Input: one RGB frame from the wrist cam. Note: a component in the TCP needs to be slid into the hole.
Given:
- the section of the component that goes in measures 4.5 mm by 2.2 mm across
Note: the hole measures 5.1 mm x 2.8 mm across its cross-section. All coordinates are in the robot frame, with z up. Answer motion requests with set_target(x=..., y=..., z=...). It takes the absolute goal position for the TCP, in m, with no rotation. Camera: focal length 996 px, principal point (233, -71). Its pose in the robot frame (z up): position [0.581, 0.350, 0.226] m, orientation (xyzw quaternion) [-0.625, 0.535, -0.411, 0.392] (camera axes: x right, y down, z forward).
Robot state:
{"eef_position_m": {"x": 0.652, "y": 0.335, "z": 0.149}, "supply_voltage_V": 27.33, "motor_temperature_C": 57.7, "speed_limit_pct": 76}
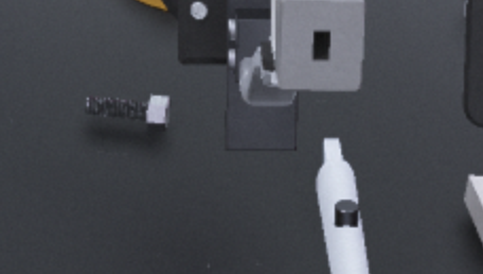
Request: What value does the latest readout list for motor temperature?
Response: 57.7 C
